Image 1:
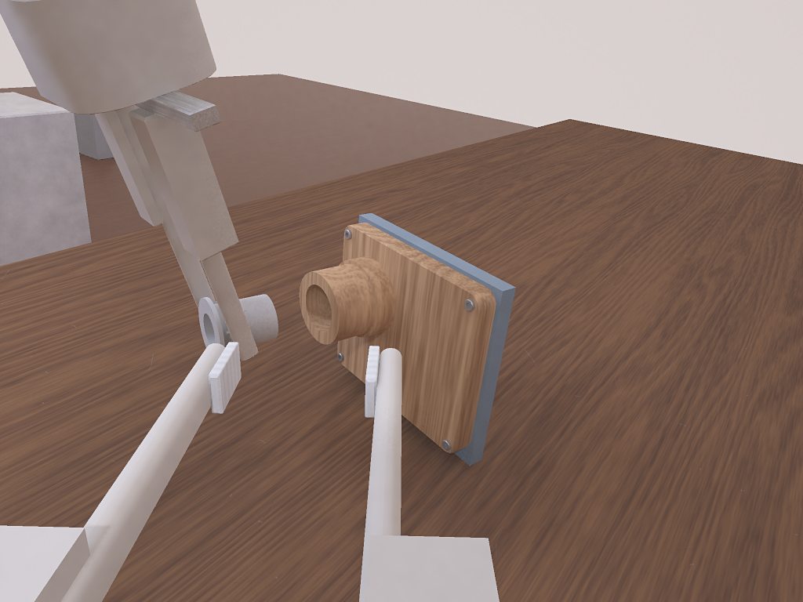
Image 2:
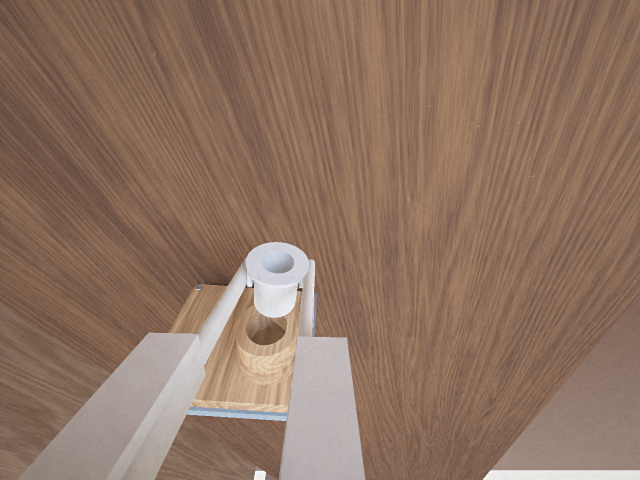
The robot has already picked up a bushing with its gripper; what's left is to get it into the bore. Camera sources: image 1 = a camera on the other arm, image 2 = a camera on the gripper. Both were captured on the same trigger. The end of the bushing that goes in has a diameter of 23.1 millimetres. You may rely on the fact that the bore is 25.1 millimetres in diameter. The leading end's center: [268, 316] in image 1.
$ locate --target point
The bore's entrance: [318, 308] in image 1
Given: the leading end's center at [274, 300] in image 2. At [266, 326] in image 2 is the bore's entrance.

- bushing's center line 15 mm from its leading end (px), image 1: [239, 323]
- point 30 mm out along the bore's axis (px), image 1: [265, 322]
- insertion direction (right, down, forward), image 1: [0.78, -0.21, 0.59]
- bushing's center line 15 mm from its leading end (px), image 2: [276, 282]
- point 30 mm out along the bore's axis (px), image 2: [263, 295]
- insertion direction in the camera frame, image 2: [-0.07, 0.78, 0.62]
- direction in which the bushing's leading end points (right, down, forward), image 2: [-0.16, 0.78, 0.60]
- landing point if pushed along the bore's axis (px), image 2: [276, 325]
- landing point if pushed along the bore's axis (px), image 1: [312, 305]
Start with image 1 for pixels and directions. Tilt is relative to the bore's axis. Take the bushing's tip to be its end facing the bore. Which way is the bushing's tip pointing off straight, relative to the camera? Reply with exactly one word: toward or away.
toward
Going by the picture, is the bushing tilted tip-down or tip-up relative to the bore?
tip-down
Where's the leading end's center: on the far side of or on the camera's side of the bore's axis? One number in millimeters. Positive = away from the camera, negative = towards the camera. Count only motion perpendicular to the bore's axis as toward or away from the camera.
+6
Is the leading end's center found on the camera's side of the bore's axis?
no
